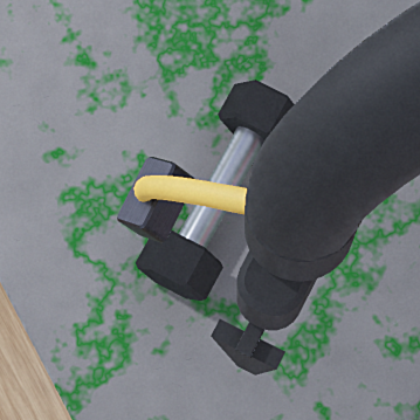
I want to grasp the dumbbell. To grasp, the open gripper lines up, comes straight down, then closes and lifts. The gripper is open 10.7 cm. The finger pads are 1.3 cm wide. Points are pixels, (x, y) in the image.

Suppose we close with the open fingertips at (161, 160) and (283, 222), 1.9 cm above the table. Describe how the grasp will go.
It's held firmly, and lifts cleanly.
